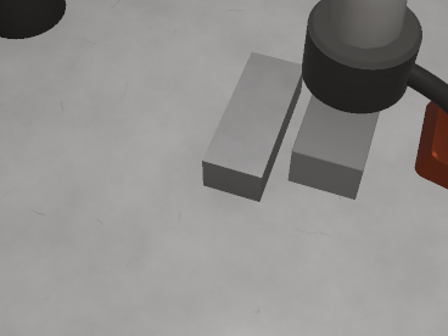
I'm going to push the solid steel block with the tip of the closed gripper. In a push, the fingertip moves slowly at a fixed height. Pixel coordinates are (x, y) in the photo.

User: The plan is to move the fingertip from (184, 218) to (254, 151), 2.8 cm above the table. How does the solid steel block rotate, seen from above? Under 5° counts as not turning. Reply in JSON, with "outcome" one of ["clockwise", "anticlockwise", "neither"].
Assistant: {"outcome": "anticlockwise"}
